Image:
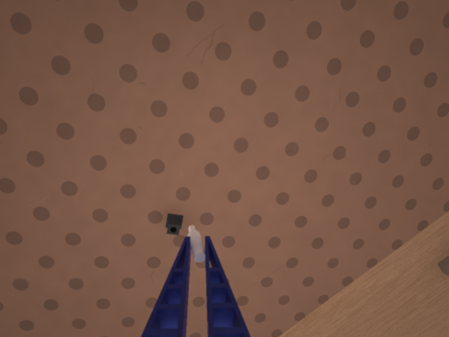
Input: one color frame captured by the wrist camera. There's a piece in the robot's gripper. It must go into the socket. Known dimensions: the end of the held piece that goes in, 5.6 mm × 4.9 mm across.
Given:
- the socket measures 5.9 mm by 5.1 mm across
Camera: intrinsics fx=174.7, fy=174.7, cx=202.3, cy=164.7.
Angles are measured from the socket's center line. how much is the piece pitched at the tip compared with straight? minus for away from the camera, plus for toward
-6°
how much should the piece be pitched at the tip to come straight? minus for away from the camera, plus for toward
+6°
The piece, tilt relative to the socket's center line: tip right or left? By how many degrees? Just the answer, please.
Left, 6 degrees
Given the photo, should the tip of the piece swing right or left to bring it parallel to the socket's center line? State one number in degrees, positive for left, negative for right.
-6
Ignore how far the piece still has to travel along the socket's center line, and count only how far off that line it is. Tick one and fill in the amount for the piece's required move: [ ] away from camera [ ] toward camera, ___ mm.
Away from camera, 7.6 mm
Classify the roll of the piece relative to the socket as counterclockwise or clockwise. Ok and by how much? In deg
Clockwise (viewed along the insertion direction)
Can't tell exactly from this view: somewhere between 1 degree counterclockwise and 39 degrees counterclockwise. I'd look again from closer, or from another side.
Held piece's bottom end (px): (191, 228)
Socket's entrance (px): (173, 229)
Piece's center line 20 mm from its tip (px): (195, 241)
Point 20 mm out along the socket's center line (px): (171, 245)
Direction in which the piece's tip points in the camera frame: [-0.19, -0.11, 0.98]
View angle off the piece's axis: 27 degrees
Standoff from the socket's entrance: 9.8 mm
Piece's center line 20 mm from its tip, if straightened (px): (192, 244)
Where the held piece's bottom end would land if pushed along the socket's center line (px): (191, 221)
